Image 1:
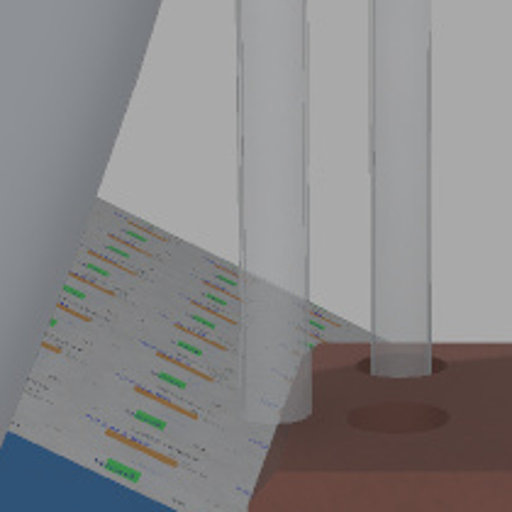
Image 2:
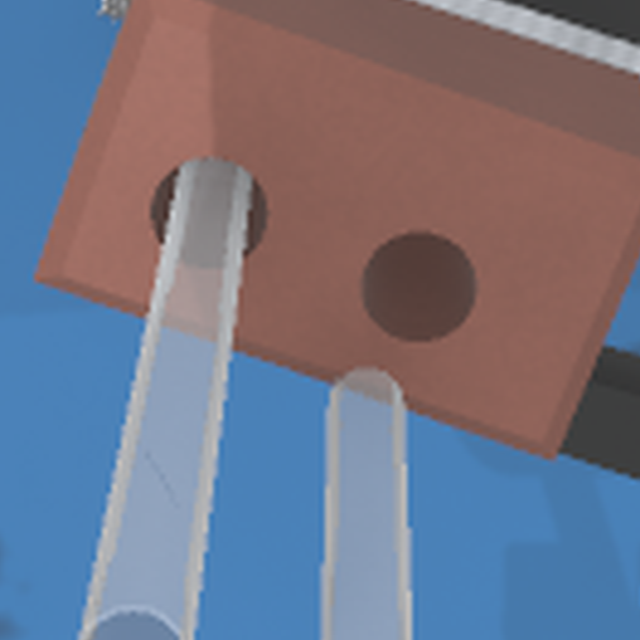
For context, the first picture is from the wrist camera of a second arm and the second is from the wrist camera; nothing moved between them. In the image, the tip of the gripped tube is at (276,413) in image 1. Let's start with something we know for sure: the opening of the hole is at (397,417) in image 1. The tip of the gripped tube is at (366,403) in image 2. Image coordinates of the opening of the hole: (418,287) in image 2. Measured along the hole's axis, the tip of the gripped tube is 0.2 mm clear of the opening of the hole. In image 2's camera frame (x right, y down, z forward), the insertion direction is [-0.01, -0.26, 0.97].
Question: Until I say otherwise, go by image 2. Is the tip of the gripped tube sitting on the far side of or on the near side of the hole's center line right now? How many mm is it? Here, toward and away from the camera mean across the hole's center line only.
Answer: 9.1 mm to the far side
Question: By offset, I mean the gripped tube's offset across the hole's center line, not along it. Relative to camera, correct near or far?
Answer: Near
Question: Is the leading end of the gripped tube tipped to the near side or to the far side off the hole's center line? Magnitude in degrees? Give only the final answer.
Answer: 0.1 degrees to the far side
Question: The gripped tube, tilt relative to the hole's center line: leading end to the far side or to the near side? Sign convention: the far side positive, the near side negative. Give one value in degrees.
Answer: 0.1
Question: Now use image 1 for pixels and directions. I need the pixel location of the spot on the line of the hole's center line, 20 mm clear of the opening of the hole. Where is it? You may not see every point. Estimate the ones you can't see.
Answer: (396,174)
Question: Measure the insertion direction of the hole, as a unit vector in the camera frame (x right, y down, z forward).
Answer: [0.00, 0.99, 0.11]
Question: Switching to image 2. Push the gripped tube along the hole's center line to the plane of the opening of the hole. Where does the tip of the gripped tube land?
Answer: (366,402)
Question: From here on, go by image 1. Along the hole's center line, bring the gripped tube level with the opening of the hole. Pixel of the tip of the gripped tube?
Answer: (276,415)
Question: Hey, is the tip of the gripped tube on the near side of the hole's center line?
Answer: No
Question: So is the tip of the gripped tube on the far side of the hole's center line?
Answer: Yes
